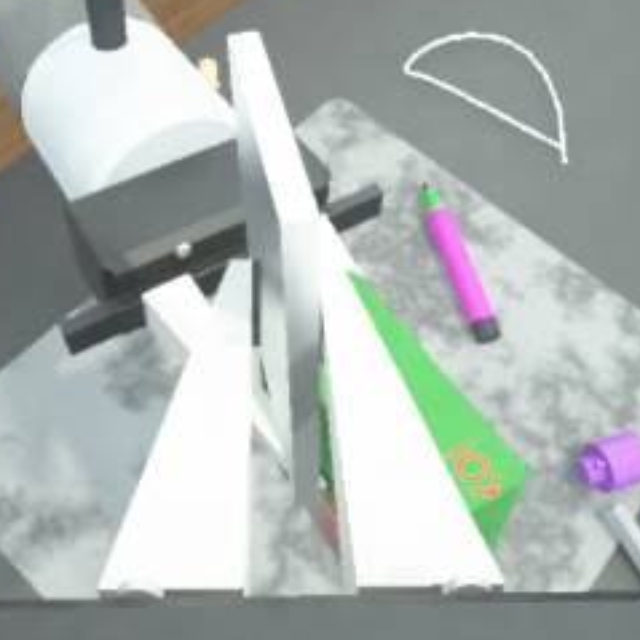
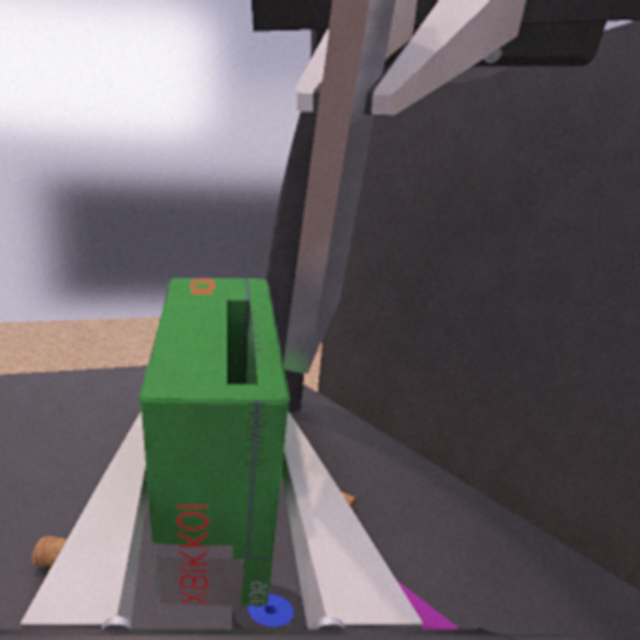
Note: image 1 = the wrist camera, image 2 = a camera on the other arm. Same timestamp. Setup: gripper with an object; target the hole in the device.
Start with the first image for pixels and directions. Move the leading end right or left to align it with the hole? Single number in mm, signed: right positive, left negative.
15.5
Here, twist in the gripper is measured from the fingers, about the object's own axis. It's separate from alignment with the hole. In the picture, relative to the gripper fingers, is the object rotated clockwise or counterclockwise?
It's rotated counterclockwise.
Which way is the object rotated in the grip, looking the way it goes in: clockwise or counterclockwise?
counterclockwise
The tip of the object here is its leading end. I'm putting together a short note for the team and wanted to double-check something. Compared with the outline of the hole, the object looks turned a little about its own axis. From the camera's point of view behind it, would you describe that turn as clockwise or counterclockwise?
Clockwise
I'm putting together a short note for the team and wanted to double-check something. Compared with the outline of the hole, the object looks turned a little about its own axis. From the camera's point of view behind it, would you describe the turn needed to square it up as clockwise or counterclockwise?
Counterclockwise
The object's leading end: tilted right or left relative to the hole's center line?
right
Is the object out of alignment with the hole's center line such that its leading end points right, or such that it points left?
right
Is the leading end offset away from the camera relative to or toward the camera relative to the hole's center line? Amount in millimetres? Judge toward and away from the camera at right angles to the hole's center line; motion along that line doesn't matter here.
toward, 13.2 mm
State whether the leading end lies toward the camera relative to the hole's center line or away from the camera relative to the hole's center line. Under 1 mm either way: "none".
toward
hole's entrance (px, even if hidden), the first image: (348, 376)
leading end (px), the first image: (285, 413)
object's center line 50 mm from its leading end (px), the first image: (278, 287)
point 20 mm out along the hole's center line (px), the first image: (353, 330)
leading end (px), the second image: (315, 329)
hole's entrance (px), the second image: (240, 335)
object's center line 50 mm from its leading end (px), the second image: (350, 118)
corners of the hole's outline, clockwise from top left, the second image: (226, 299), (249, 299), (258, 385), (226, 384)
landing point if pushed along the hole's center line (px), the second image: (314, 333)
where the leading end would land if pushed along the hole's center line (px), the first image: (285, 415)
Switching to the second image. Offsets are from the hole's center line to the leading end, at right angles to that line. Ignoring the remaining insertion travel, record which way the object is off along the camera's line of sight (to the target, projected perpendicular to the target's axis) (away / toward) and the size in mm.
Away, 4.4 mm
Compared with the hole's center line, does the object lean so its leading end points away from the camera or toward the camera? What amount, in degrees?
0.0 deg
